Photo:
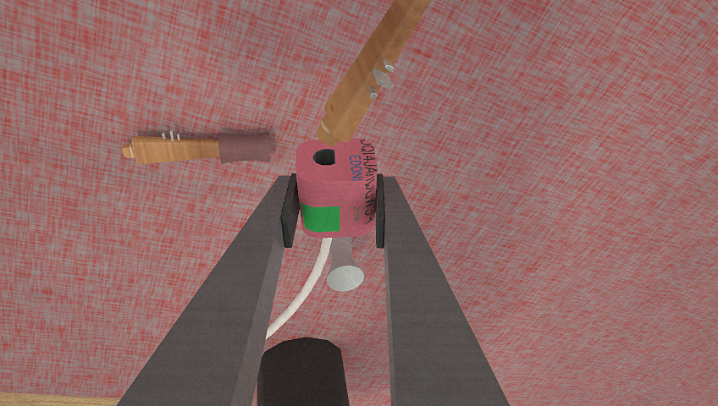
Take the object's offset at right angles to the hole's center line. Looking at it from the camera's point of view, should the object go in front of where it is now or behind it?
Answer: behind
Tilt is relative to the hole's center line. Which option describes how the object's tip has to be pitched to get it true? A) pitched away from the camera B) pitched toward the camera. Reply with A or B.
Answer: A
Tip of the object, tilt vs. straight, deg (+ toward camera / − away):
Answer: 2°
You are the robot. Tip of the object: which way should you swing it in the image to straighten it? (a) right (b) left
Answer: a
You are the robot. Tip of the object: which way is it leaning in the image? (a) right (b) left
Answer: b
